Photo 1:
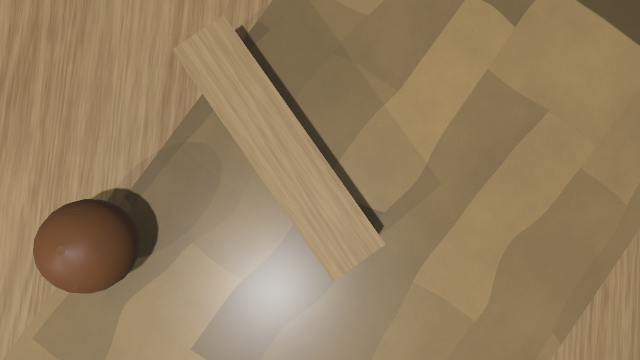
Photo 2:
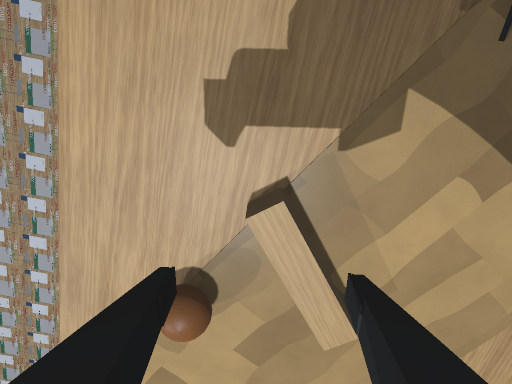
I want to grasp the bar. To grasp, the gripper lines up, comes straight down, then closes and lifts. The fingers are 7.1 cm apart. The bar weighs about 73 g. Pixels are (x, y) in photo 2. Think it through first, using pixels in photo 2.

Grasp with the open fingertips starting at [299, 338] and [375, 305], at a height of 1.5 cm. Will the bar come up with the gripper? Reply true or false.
Way in: clear.
The fingers overlap it by 1.5 cm from their tips.
Width at the pads: 2.9 cm
Once gripped, the pads press on it head-on.
Weight: about 73 g
Center of mass: [303, 271], 5.8 cm horizontally from the middle of where it's gripped
The pads can hold that.
Answer: true
